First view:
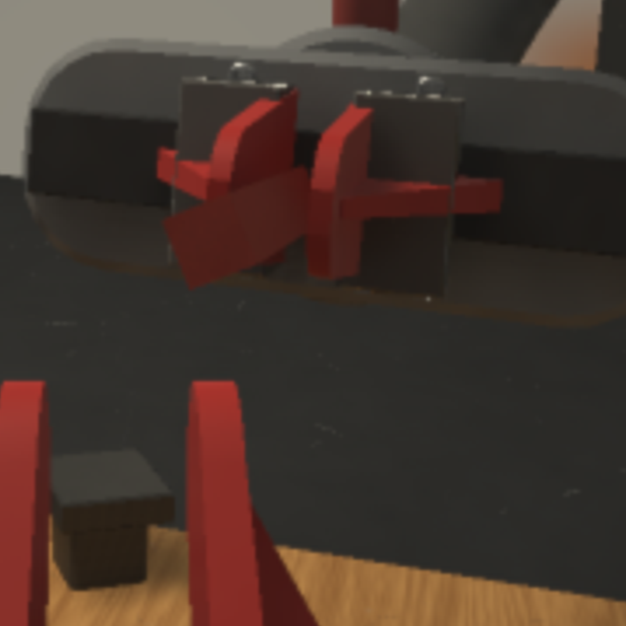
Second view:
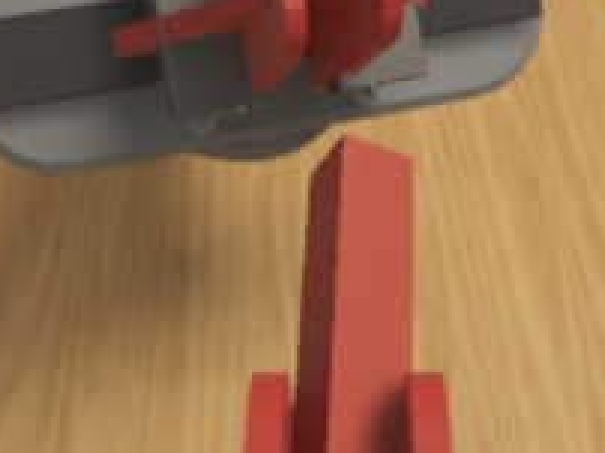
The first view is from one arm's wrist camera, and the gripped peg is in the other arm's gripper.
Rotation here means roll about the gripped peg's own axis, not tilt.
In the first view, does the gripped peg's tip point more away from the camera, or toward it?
toward

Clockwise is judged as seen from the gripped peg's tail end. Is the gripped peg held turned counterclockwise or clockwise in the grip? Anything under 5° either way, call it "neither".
clockwise

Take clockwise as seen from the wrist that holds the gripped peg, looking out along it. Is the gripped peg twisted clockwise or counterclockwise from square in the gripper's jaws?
clockwise

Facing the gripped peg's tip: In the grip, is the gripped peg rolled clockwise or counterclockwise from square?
counterclockwise
